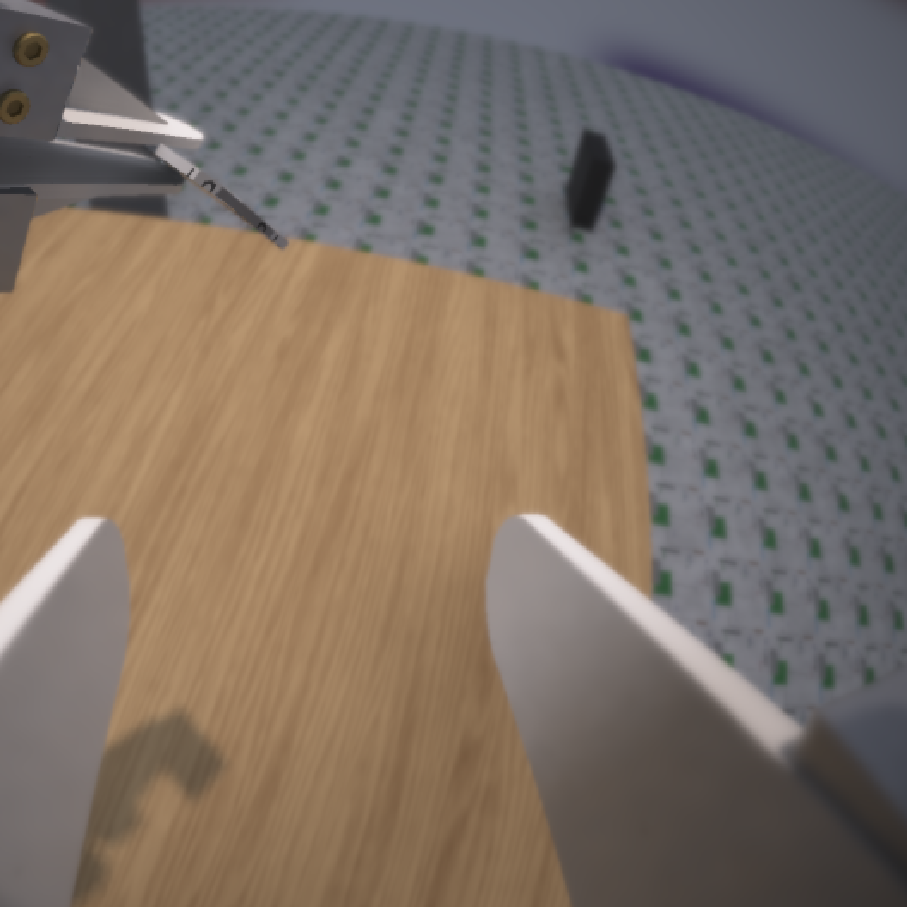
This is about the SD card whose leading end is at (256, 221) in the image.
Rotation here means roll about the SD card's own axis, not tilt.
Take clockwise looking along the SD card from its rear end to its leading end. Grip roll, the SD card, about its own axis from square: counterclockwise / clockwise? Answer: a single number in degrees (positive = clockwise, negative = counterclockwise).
-22
